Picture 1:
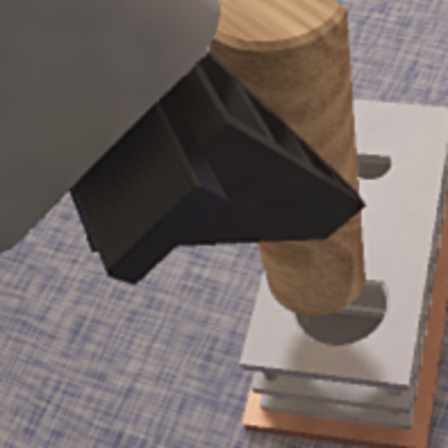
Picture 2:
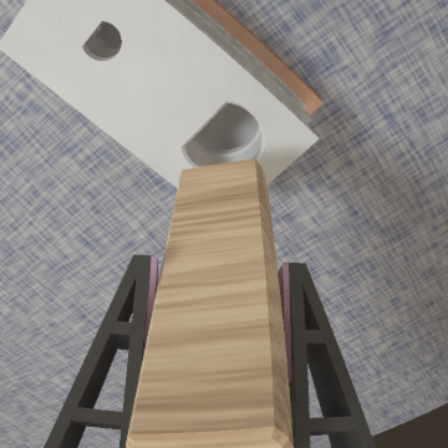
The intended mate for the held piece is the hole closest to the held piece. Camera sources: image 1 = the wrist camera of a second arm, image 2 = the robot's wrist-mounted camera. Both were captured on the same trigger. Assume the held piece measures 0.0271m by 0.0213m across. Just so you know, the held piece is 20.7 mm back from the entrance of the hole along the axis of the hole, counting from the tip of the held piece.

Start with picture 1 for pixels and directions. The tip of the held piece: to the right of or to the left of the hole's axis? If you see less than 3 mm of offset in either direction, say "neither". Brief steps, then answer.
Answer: Tip at (317,275), hole at (340,302)
Gap along the axis ≈ 20.7 mm
Pushed straight in, it lands at (325,312)
Its miss has a component of 16.3 px to the left
Scale that way ≈ 3.42 px/mm
Offset = 16.3 / 3.42 = 4.8 mm
Final answer: Left

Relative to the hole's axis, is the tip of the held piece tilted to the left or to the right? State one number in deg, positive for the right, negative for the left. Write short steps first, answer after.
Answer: Tip at (317,275)
50 mm back along its center line: (297,152)
If it were straight, that would be at (291,155)
The difference has a component of 6.3 px to the right
At about 4.55 px/mm, that's 6.3 / 4.55 = 1.4 mm
Its back end leans asin(1.4 / 50) = 2° that way, so its tip points to the left
Final answer: -2

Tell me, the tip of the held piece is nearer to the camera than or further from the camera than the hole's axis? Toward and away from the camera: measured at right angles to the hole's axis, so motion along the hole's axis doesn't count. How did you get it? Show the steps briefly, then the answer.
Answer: Picture 1: tip at (317,275), hole at (340,302)
Picture 2: tip at (222,184), hole at (222,141)
Let g be the gap along the axis, d the offset away from picture 1's camera, and s the offset to the right in picture 1
s ≈ -4.8 mm
In picture 1 it looks 8.4 mm out along the axis: 0.51 g + 0.86 d + 0.02 s = 8.4
In picture 2 it looks 13.5 mm out along the axis: 0.42 g - 0.31 d - 0.85 s = 13.5
Solving: g = 20.7 mm, d = -2.4 mm
Final answer: Nearer

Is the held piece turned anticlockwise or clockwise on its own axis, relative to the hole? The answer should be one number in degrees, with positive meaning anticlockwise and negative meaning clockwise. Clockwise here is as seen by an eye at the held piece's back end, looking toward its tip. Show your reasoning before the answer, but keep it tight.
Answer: Across its tip, its midline runs from (290,296) to (343,254)
Matched to the hole, that would run from (310,304) to (324,246)
So it's rolled about 37° clockwise
Final answer: -37
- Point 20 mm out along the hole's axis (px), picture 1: (333,265)
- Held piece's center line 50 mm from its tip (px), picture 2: (218,290)
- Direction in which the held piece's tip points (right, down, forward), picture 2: [0.10, -0.48, 0.87]
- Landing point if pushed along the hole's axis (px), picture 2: (223,154)

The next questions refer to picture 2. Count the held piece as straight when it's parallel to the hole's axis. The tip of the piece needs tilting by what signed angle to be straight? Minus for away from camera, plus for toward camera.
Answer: +2°

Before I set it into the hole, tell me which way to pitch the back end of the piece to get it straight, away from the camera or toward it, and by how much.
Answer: Away from the camera by 2°
